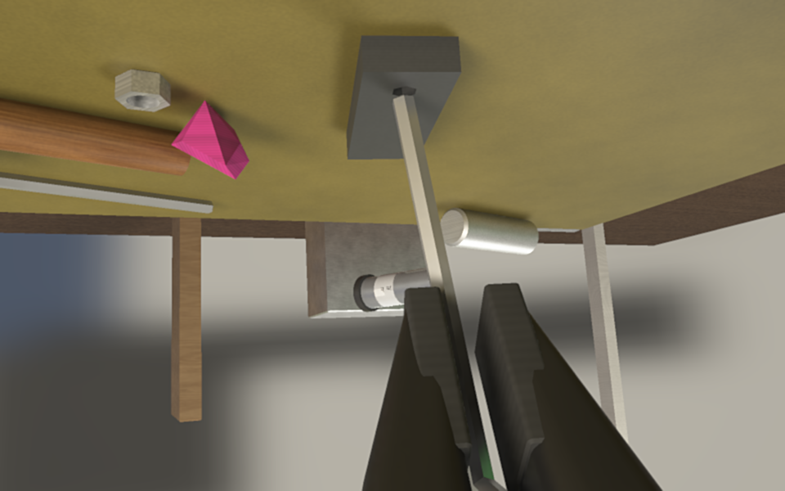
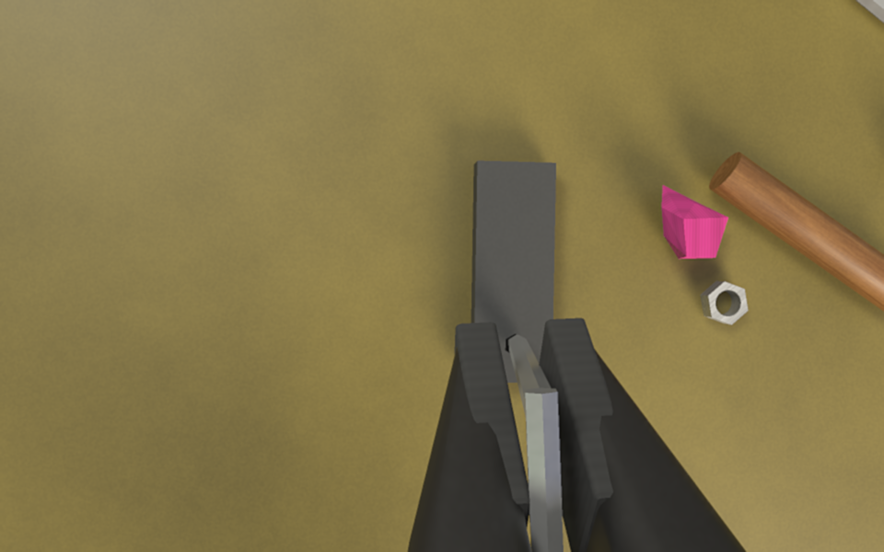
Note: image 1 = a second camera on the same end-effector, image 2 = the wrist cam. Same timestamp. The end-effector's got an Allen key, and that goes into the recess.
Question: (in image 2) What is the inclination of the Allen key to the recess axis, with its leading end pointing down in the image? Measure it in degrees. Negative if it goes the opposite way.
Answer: 0
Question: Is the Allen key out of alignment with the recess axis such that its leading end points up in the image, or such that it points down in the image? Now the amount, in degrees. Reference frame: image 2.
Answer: 0°
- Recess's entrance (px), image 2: [515, 344]
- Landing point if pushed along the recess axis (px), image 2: [516, 343]
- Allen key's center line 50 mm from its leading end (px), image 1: [452, 336]
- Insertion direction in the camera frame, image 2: [-0.08, -0.02, 1.00]
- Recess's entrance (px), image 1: [404, 91]
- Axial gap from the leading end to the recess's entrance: 1.4 mm
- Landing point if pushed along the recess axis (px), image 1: [402, 92]
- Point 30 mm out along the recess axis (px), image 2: [540, 362]
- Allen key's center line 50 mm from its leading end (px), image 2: [529, 375]
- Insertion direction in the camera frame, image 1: [-0.06, -0.98, 0.18]
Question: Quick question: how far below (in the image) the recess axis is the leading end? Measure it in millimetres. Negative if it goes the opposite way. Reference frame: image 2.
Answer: -0.4
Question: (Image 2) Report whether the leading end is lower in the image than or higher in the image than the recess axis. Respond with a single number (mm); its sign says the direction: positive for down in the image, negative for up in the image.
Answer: -0.4
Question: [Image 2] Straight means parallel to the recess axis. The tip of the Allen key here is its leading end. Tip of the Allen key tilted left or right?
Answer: Right
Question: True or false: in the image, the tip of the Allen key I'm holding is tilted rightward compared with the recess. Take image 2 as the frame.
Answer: True
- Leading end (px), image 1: [402, 98]
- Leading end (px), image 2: [517, 344]
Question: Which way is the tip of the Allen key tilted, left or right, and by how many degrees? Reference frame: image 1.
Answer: Left, 8 degrees
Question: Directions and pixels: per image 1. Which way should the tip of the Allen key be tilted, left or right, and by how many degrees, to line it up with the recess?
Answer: Right, 8 degrees
